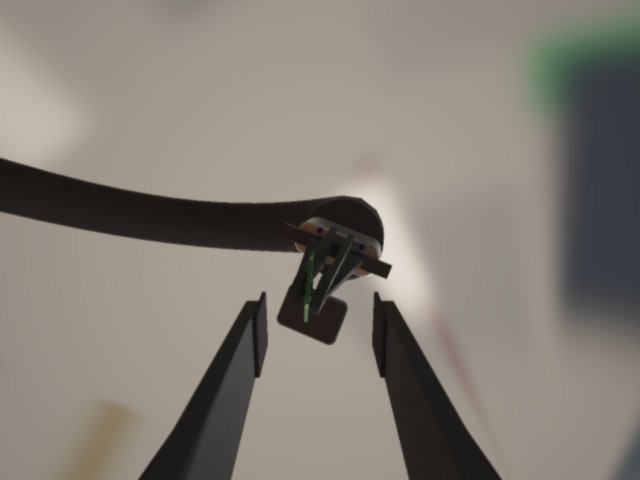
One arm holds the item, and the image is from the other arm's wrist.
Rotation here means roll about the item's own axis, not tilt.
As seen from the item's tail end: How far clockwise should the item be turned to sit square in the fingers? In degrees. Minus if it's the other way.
-17

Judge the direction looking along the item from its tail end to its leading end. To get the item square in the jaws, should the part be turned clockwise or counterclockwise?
counterclockwise

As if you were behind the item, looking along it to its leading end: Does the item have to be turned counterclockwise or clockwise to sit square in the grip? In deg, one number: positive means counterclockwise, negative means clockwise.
17

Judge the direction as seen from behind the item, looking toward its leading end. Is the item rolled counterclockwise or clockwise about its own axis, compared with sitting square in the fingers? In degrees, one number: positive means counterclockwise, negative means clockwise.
-17
